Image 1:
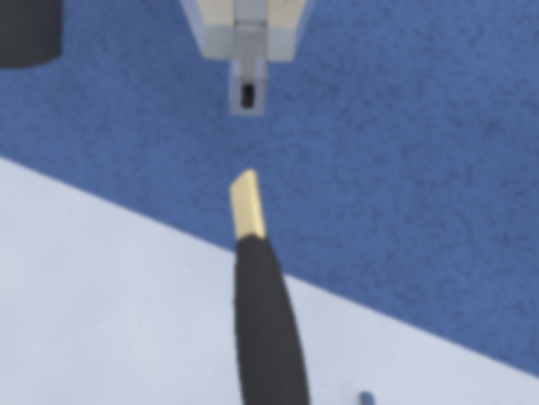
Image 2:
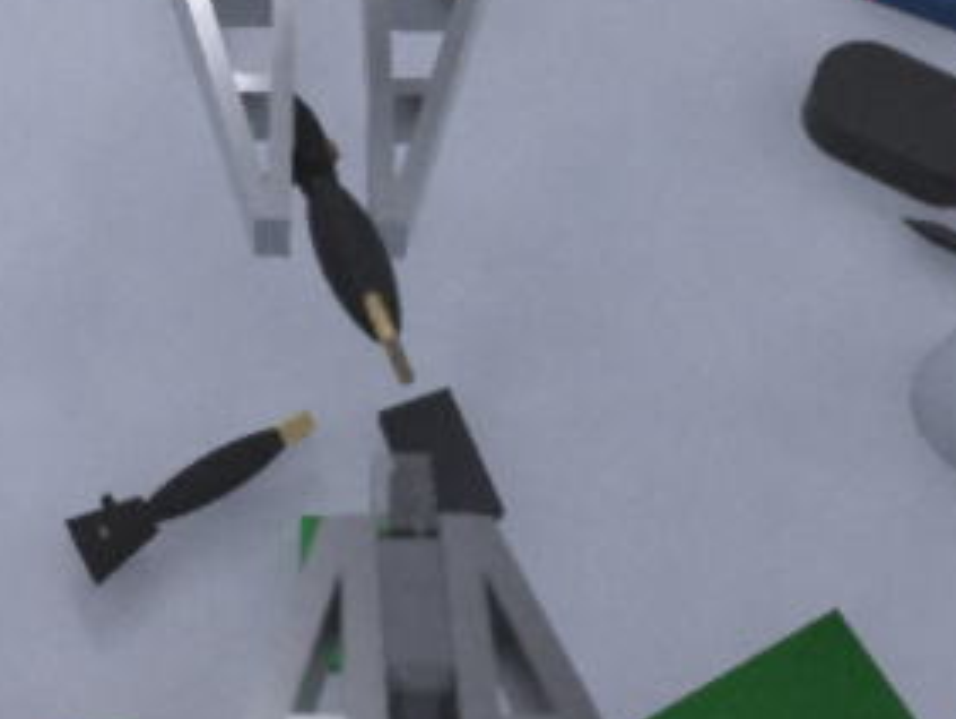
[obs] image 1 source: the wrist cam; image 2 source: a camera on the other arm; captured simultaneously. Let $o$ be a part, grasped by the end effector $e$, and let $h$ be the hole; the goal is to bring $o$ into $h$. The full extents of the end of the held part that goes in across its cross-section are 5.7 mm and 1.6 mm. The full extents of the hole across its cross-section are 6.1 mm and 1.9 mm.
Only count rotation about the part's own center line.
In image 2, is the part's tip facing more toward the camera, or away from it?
toward
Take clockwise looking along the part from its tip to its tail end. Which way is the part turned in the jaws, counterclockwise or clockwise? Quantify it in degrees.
24° counterclockwise
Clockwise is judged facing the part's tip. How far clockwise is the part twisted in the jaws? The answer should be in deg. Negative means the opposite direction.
-24
